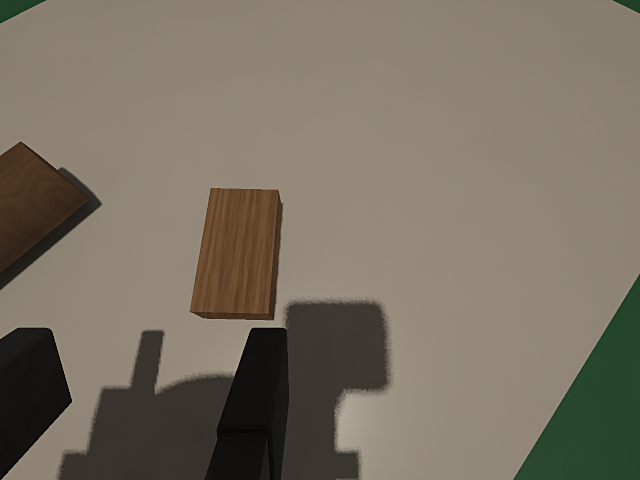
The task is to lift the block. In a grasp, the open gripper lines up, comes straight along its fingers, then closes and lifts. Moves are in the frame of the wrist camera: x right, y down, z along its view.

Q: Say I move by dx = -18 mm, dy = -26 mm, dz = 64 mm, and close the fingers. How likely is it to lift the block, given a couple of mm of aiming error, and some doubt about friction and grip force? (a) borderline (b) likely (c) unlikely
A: c

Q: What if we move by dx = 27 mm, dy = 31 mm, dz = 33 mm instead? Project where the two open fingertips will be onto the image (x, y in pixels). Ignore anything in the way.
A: (207, 416) and (344, 415)

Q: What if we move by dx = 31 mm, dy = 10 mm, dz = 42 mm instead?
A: (227, 349) and (354, 349)

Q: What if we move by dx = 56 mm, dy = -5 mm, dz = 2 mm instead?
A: (276, 346) and (460, 346)

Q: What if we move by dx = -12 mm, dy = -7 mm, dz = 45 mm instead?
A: (120, 305) and (245, 304)

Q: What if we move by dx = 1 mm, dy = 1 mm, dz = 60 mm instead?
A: (170, 318) and (282, 318)

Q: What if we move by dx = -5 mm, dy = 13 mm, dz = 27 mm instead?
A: (109, 373) and (253, 373)
